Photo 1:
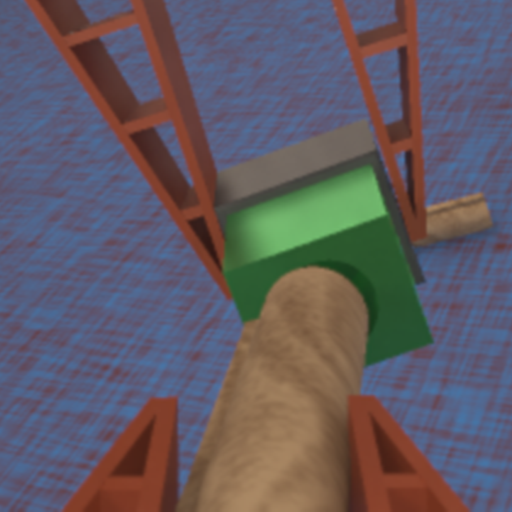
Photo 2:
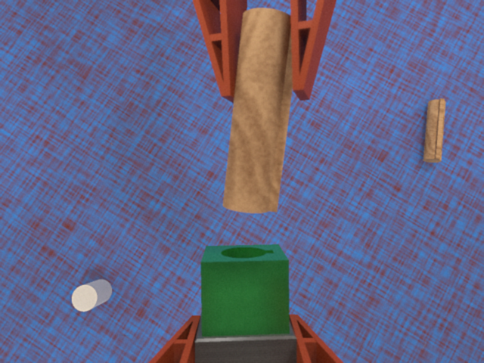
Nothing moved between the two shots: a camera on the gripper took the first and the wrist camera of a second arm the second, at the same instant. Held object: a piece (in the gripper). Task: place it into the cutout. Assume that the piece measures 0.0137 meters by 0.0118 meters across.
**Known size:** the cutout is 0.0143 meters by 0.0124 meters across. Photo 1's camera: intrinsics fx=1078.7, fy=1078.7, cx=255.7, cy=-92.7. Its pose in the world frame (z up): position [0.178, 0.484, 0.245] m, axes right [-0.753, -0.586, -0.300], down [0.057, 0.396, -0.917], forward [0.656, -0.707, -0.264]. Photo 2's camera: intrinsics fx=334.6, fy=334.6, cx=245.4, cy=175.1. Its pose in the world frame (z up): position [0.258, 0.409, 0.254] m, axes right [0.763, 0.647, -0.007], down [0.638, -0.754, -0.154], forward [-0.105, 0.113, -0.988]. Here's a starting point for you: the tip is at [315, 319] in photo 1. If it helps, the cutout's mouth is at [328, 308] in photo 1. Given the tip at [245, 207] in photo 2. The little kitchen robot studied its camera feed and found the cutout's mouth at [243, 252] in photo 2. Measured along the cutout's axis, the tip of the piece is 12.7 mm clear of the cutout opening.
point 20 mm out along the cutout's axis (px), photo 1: [341, 397]
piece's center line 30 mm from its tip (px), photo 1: [281, 469]
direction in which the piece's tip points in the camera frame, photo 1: [0.15, -0.05, 0.99]
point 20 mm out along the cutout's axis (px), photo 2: [242, 178]
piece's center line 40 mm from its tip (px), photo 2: [264, 44]
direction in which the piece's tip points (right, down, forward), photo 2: [-0.11, 0.99, 0.11]
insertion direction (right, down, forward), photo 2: [0.01, 1.00, 0.01]
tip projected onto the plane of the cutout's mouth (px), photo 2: [246, 257]
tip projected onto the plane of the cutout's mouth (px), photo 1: [309, 269]

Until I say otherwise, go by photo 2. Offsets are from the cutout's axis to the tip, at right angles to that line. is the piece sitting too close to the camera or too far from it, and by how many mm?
too close to the camera, 5.5 mm

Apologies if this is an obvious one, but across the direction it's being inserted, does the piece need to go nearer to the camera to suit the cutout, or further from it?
further

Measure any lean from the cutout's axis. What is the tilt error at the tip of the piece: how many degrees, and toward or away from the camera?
6° away from the camera

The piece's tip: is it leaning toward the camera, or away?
away

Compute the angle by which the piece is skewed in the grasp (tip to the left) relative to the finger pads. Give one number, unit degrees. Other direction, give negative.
8

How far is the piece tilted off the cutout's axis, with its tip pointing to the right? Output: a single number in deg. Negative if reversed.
-7

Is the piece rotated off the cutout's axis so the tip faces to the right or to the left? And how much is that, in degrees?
left, 7°

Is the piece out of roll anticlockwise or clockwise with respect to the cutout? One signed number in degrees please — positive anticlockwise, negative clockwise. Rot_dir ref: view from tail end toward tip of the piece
-3
